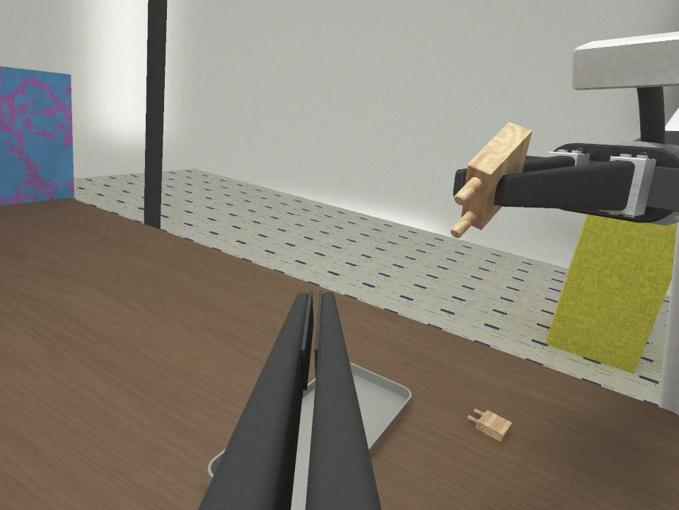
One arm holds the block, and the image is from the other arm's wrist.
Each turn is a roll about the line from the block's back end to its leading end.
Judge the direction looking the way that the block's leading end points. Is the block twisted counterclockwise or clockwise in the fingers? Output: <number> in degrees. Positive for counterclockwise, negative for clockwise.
+20

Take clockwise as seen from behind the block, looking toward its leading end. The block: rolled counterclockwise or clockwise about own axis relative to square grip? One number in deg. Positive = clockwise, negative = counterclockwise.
-20

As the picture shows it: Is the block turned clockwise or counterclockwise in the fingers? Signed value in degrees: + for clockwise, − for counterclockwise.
+20
